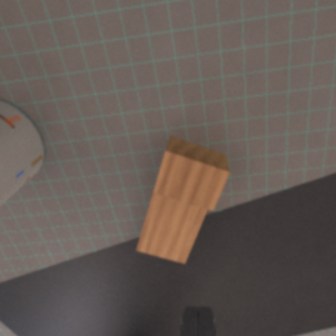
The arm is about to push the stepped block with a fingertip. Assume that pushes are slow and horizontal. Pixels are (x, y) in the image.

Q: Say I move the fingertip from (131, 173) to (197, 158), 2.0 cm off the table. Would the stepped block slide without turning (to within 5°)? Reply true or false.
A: false
